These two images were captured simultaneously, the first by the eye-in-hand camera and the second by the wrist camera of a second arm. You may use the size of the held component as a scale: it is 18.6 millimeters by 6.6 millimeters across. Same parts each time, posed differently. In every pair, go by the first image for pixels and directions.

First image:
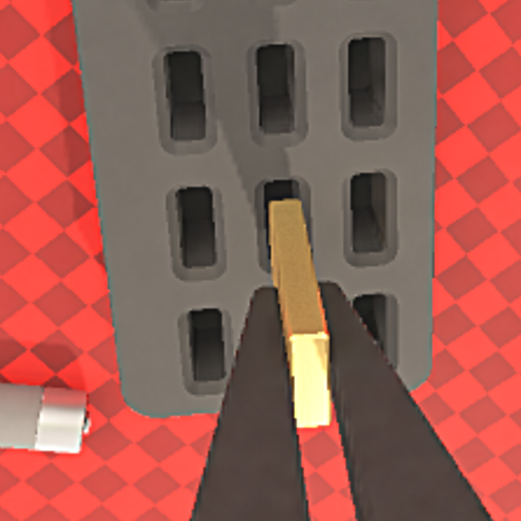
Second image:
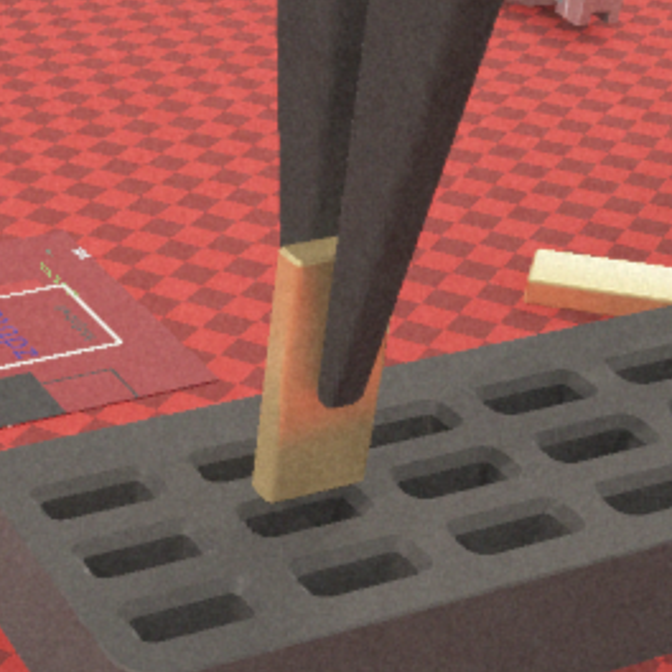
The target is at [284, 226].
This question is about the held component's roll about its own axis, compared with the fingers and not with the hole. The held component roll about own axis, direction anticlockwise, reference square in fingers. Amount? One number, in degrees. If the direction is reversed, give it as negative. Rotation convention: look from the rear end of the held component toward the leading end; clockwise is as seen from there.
0
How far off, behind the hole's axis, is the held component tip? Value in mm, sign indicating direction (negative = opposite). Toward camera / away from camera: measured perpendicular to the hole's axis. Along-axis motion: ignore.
0.0
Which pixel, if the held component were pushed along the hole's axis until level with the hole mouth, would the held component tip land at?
[284, 226]
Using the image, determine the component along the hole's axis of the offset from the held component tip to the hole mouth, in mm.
4.6 mm

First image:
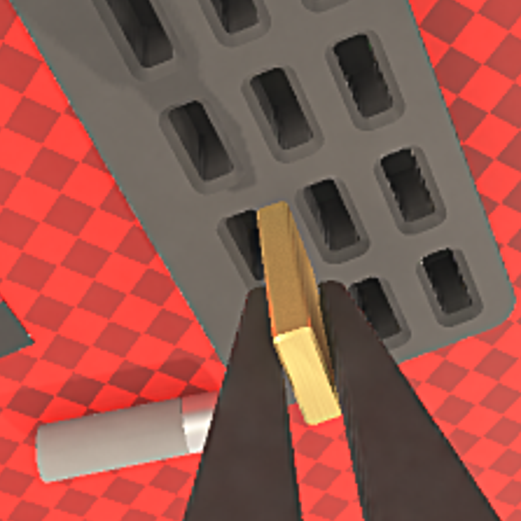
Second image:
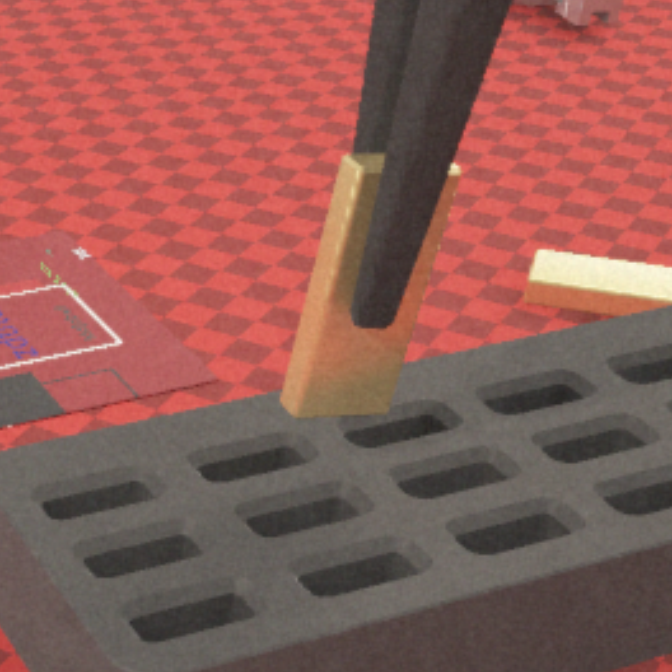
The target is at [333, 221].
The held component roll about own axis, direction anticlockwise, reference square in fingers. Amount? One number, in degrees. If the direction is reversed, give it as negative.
16
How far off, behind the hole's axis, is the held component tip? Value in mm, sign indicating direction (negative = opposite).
-7.6
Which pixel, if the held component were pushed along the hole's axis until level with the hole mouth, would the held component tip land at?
[277, 206]
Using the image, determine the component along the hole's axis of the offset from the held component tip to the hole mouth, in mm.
11.8 mm

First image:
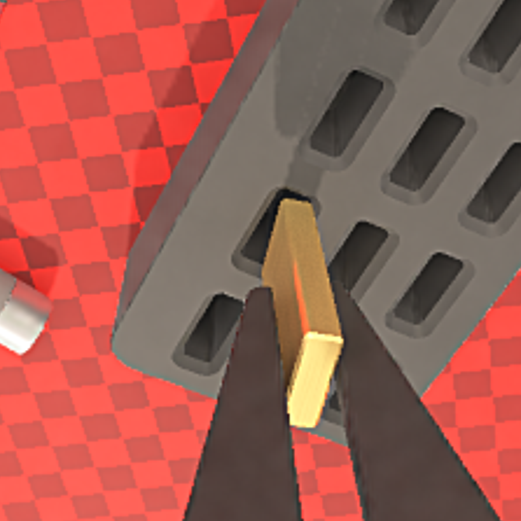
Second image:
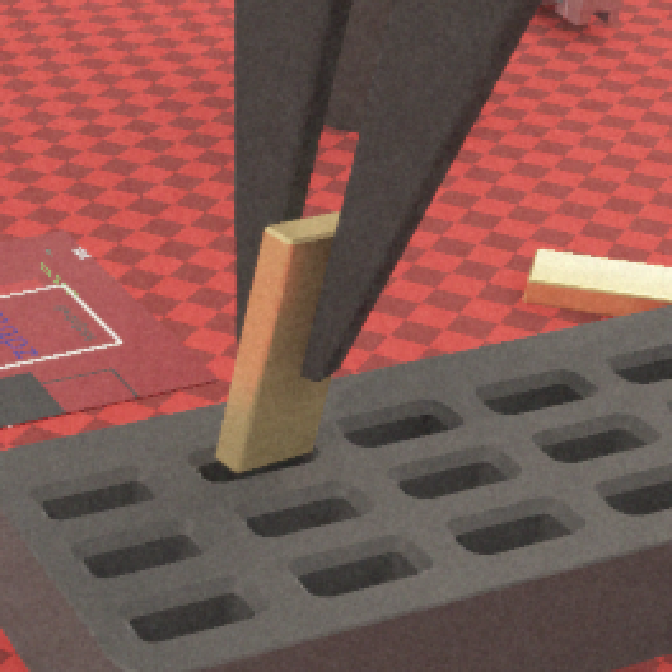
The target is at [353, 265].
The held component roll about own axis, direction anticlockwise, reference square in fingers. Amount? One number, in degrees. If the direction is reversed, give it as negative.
-16
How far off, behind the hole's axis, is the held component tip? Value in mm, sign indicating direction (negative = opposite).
-9.0
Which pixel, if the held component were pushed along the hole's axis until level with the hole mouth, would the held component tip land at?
[286, 235]
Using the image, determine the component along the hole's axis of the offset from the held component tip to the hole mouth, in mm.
1.1 mm

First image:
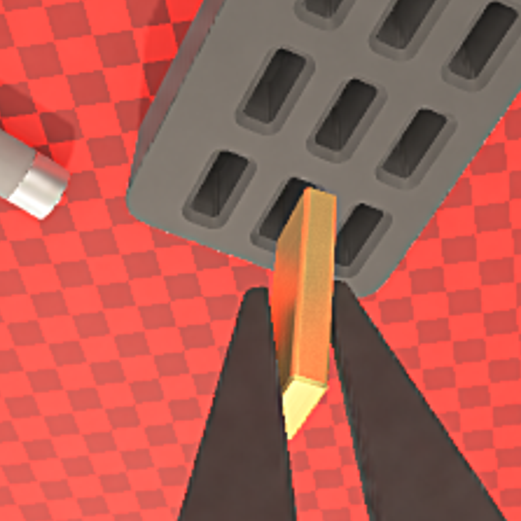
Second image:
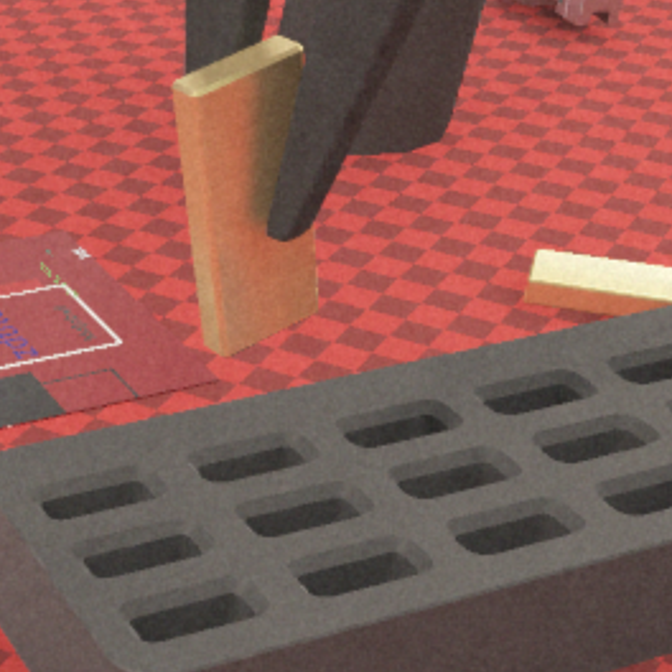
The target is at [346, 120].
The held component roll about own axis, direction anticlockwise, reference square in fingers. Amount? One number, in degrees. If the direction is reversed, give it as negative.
-20
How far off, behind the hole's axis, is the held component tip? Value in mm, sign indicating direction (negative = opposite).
2.1
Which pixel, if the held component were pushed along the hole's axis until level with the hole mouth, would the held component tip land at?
[300, 133]
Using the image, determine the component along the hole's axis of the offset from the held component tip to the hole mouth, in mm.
30.1 mm

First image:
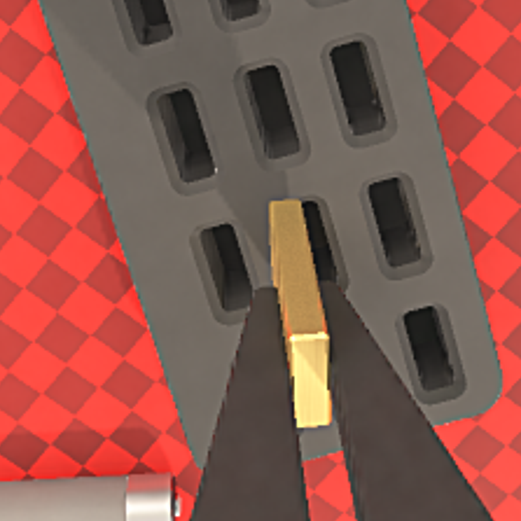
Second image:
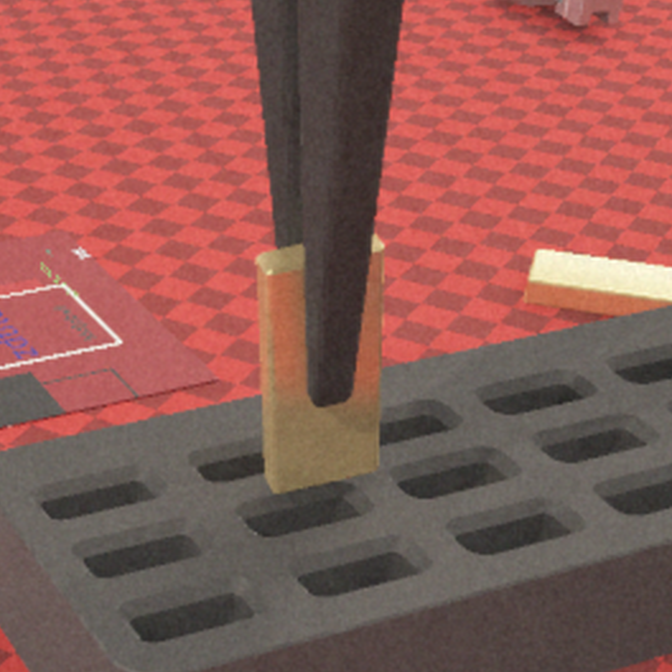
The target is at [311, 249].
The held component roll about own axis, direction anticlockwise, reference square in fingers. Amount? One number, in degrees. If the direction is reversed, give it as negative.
0
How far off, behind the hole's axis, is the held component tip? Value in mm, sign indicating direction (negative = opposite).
-4.6
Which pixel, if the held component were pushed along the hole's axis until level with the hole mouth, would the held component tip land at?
[285, 232]
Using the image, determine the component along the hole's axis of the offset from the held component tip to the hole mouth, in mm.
3.0 mm
